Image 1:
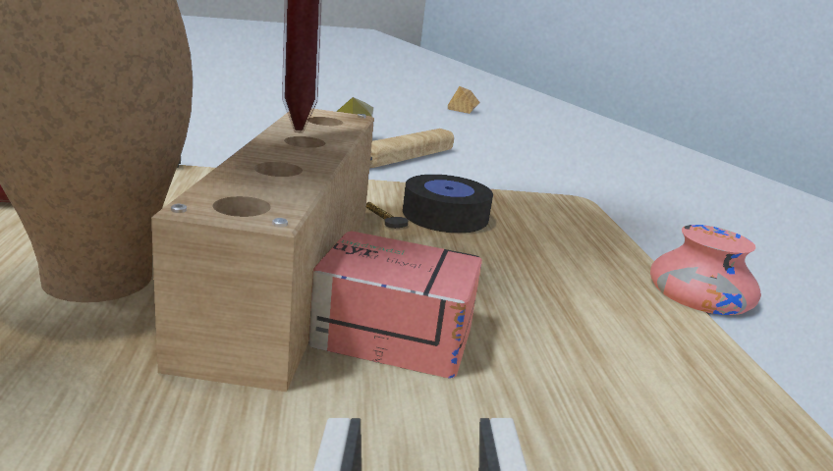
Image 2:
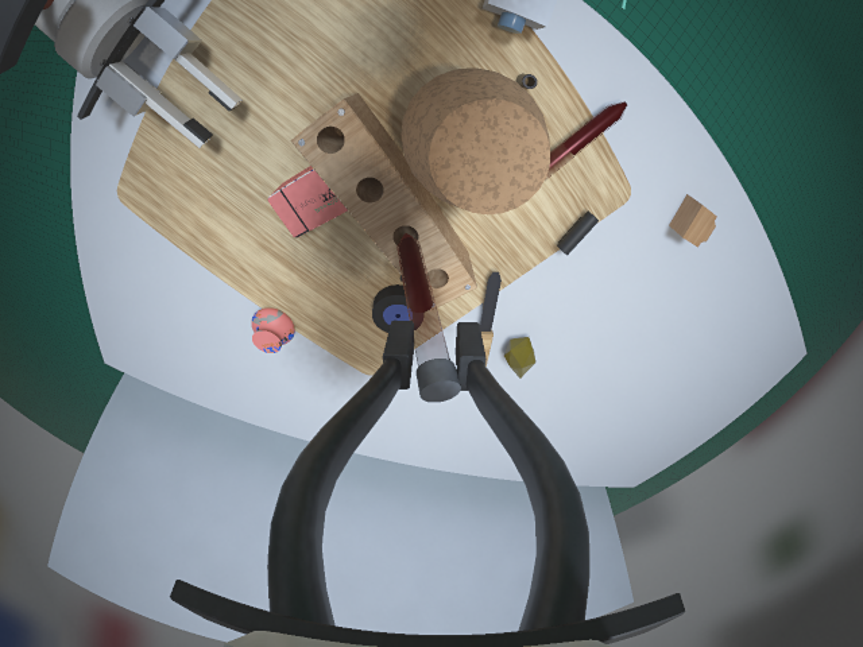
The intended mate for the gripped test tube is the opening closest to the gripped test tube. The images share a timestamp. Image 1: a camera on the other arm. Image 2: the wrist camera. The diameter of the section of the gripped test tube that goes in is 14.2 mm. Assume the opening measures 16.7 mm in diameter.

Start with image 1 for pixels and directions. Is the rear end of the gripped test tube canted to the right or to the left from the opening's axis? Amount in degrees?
left, 1°
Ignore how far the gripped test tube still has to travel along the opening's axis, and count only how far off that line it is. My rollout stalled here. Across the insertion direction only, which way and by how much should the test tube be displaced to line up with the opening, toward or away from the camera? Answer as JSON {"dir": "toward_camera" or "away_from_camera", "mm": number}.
{"dir": "away_from_camera", "mm": 1.9}
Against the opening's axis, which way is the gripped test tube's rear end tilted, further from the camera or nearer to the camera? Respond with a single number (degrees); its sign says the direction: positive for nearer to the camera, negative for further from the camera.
-10
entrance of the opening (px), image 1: (304, 141)
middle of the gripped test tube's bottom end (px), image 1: (298, 132)
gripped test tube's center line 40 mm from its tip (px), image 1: (302, 28)
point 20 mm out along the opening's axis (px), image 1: (307, 92)
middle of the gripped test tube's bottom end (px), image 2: (406, 235)
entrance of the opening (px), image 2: (405, 237)
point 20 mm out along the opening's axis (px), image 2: (405, 252)
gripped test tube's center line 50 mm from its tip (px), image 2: (417, 288)
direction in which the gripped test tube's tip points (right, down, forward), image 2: [-0.17, -0.74, 0.65]
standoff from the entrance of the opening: 4.3 mm
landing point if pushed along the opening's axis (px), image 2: (406, 232)
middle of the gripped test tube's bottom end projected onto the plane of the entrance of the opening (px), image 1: (298, 142)
